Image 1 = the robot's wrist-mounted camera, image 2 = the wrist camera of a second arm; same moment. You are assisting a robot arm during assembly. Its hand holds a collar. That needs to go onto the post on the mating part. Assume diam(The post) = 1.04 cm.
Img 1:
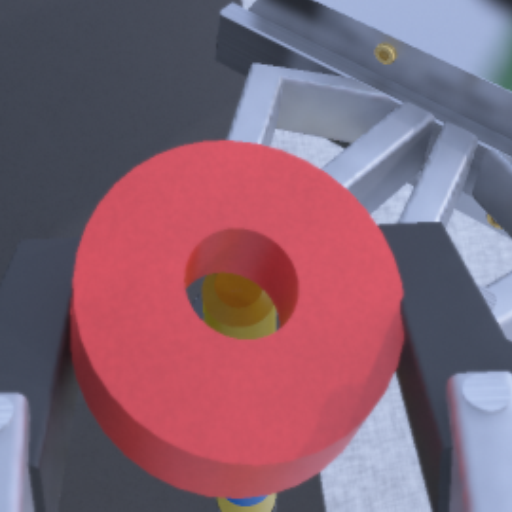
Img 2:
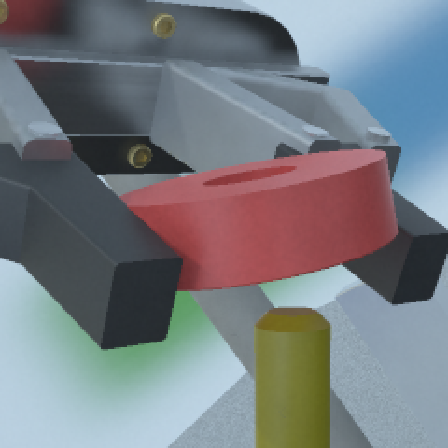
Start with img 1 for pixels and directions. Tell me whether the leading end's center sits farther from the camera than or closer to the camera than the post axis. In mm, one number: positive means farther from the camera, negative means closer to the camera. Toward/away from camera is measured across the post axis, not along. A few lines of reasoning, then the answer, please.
Img 1: leading end at (226, 323), post at (238, 284)
Img 2: leading end at (263, 252), post at (292, 311)
Let g be the gap along the axis, d the offset away from img 1's camera, and s the offset to the right in img 1
s ≈ -1.8 mm
In img 1 it looks -4.6 mm out along the axis: 0.48 g + 0.88 d + 0.01 s = -4.6
In img 2 it looks 8.4 mm out along the axis: 0.98 g - 0.15 d - 0.12 s = 8.4
Solving: g = 7.0 mm, d = -9.0 mm
=> -9.0

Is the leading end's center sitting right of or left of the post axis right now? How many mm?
left, 1.8 mm

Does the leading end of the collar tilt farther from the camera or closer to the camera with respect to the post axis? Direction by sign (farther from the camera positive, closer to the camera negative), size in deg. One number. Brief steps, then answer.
Leading end at (226, 323)
10 mm back along its center line: (240, 286)
If it were straight, that would be at (224, 282)
The difference has a component of 3.5 px closer to the camera
At about 8.01 px/mm, that's 3.5 / 8.01 = 0.4 mm
Its rear end leans asin(0.4 / 10) = 2° that way, so its leading end points farther from the camera
=> 2

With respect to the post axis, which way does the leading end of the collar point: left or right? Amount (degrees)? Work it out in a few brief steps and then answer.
Leading end at (226, 323)
10 mm back along its center line: (240, 286)
If it were straight, that would be at (224, 282)
The difference has a component of 15.5 px right
At about 8.54 px/mm, that's 15.5 / 8.54 = 1.8 mm
Its rear end leans asin(1.8 / 10) = 10° that way, so its leading end points left
=> left, 10°
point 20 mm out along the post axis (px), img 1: (236, 201)
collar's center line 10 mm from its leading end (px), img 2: (251, 184)
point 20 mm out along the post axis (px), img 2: (292, 162)
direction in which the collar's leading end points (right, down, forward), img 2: [0.17, 0.97, 0.17]
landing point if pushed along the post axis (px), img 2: (264, 300)
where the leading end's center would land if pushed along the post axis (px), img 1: (228, 349)

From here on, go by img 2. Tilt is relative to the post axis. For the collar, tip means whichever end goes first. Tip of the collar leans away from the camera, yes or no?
Yes

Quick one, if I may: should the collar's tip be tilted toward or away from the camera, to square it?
Toward

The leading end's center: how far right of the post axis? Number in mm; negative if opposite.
-4.0
